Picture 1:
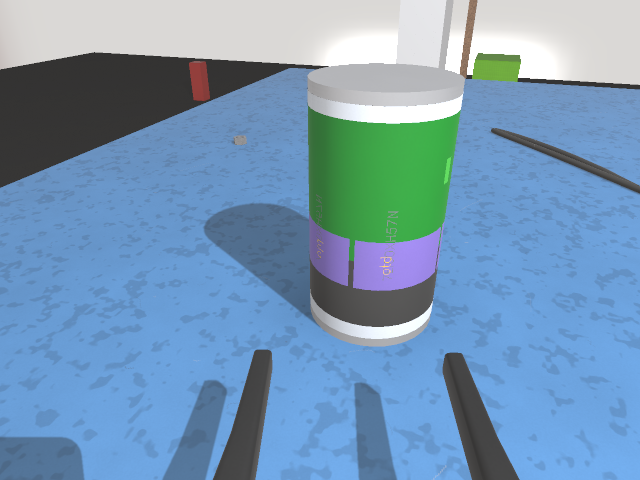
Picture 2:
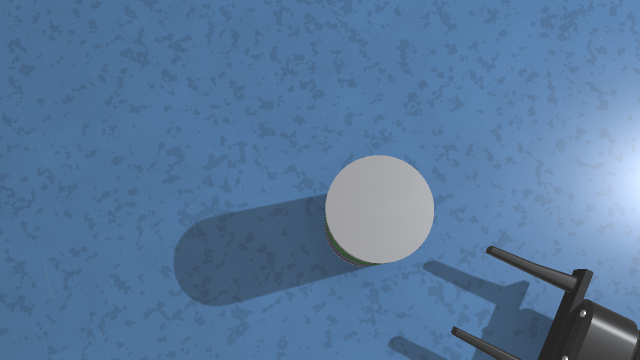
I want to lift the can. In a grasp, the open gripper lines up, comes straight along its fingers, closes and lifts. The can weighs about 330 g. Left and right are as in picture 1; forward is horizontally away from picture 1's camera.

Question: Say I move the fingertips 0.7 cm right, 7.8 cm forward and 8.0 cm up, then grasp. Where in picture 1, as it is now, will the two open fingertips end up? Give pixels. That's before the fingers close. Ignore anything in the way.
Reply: (296, 77) and (442, 78)

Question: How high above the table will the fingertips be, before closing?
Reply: 12.3 cm

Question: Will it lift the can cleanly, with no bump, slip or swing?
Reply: No.

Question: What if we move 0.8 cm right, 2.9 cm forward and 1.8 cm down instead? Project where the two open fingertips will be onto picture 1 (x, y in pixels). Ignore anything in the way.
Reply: (300, 341) and (441, 343)

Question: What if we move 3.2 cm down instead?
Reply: (276, 422) and (432, 425)

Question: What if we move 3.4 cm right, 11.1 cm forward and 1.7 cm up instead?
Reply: (353, 186) and (464, 187)

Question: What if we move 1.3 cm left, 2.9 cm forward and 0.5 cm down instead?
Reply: (246, 317) and (391, 319)
